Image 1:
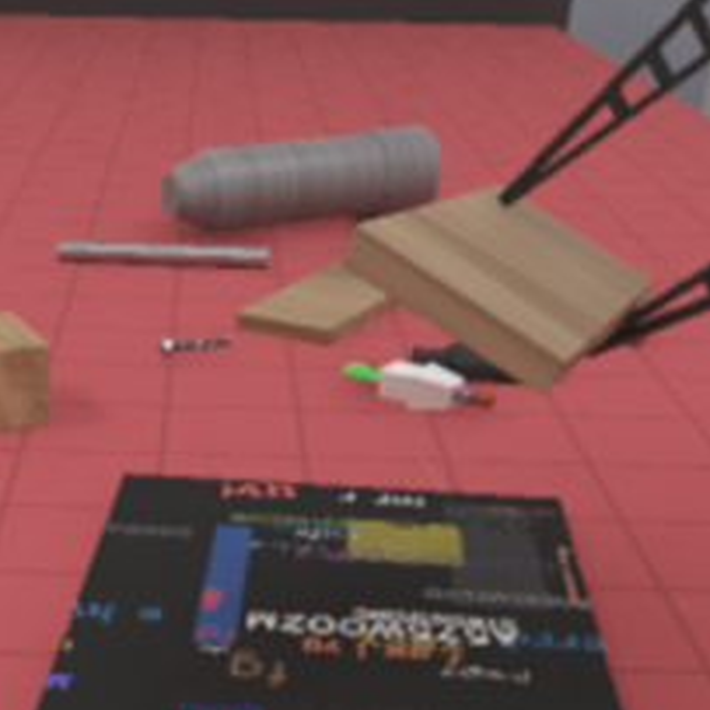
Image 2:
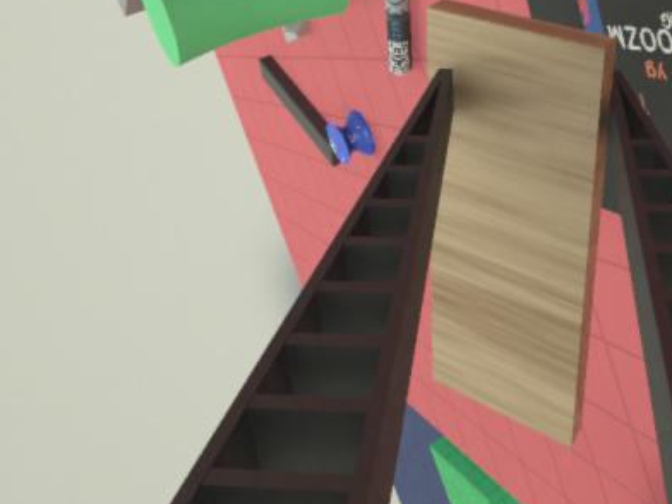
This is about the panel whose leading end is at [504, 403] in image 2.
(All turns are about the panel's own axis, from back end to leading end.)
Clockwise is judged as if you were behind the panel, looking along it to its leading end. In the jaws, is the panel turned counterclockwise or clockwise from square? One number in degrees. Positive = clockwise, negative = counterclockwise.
26

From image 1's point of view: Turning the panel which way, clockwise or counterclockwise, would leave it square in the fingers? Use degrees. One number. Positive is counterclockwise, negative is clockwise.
-26
